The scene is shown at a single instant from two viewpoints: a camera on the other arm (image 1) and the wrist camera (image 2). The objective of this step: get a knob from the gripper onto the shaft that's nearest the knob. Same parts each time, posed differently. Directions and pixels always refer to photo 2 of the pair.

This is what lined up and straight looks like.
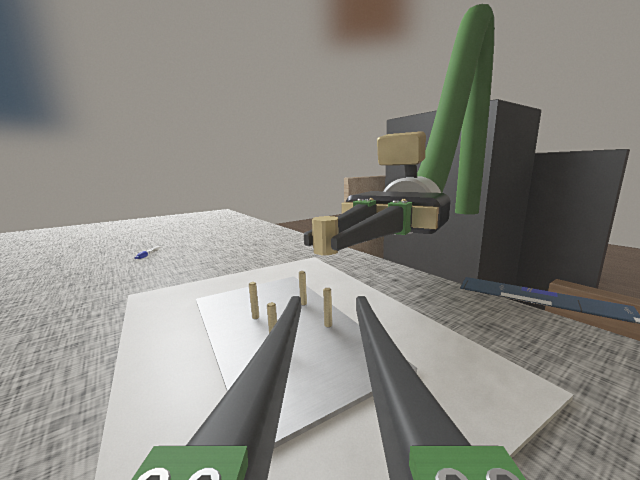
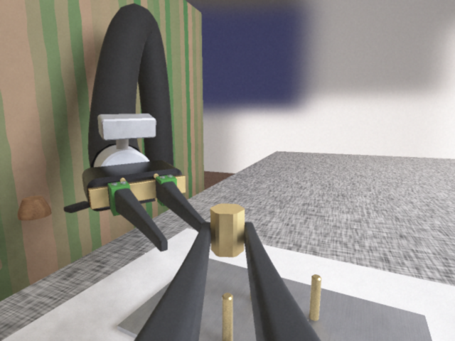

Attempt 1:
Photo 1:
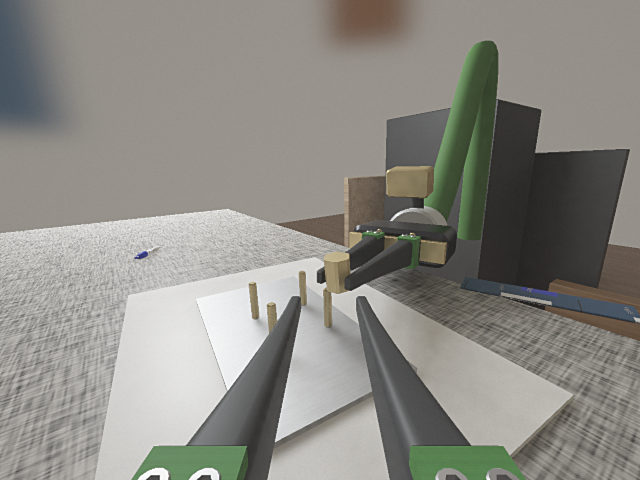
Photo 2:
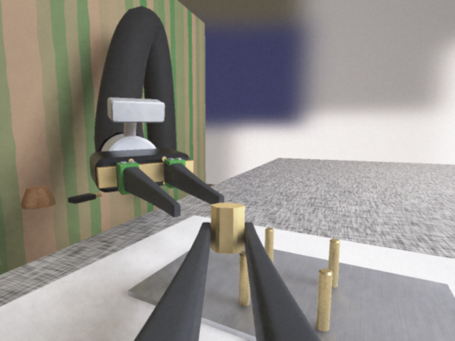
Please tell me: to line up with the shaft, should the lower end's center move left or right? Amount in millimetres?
Right, 9.4 mm
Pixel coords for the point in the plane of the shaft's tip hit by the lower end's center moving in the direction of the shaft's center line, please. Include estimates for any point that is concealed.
(227,253)
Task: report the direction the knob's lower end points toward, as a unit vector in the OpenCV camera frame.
[-0.02, 1.00, 0.03]
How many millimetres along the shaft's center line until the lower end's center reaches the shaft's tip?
2.4 mm

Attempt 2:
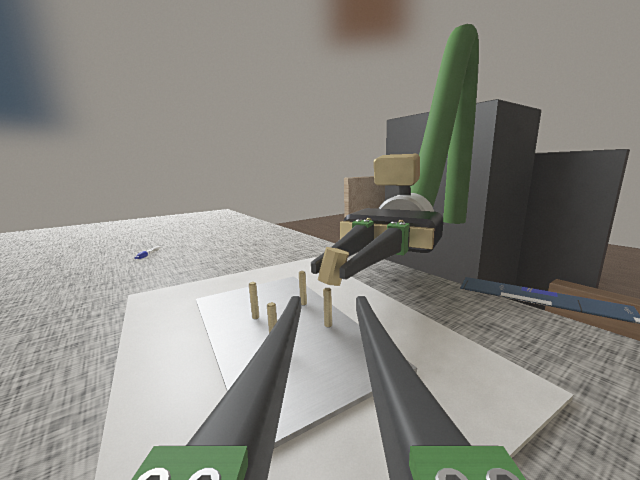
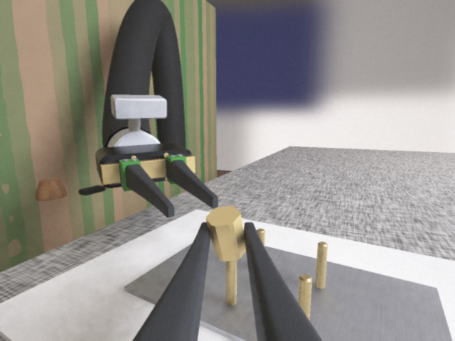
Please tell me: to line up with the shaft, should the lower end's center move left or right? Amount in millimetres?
Right, 0.3 mm
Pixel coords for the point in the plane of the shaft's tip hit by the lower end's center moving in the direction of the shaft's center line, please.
(230,257)
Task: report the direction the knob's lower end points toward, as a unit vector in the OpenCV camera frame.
[0.18, 0.89, 0.42]
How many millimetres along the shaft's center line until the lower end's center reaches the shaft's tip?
4.4 mm

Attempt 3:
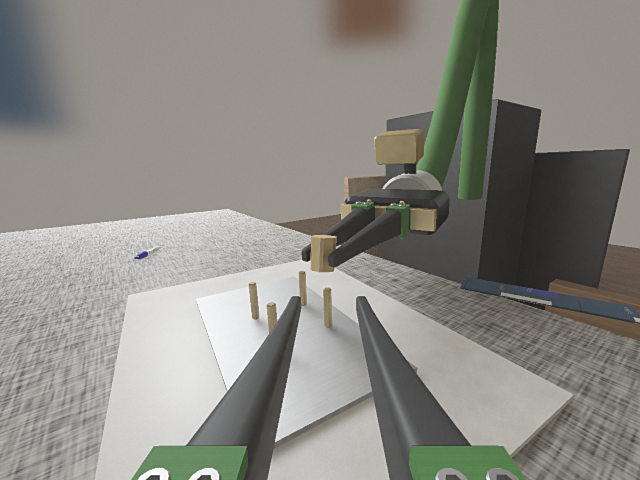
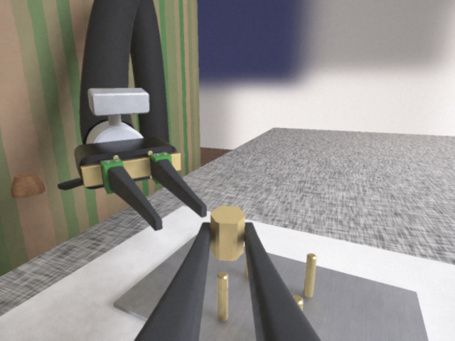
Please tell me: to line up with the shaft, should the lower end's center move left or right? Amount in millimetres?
Left, 2.5 mm
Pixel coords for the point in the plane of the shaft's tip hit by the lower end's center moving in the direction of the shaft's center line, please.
(227,272)
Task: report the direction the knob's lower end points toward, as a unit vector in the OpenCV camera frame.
[-0.01, 0.92, 0.40]
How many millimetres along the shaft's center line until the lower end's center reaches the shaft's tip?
14.1 mm

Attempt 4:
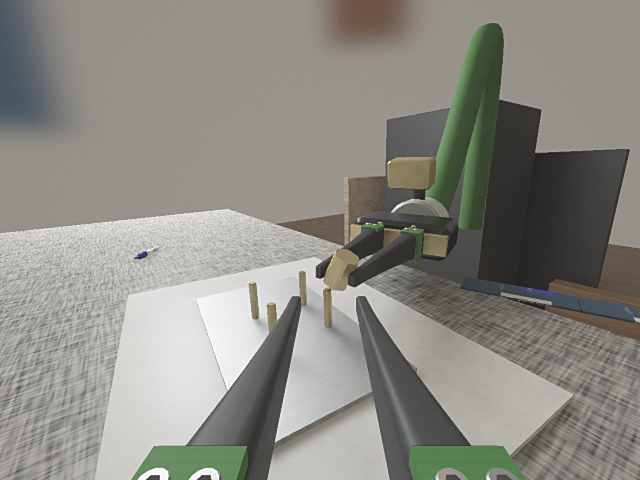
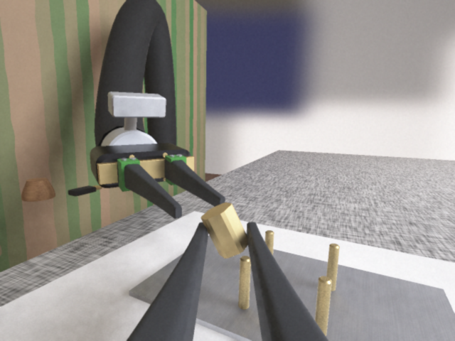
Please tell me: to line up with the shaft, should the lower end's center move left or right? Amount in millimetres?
Right, 5.8 mm
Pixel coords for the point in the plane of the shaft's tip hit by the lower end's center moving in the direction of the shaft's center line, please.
(234,257)
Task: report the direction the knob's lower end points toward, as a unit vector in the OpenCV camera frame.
[0.42, 0.89, 0.15]
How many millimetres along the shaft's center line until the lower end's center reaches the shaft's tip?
5.4 mm
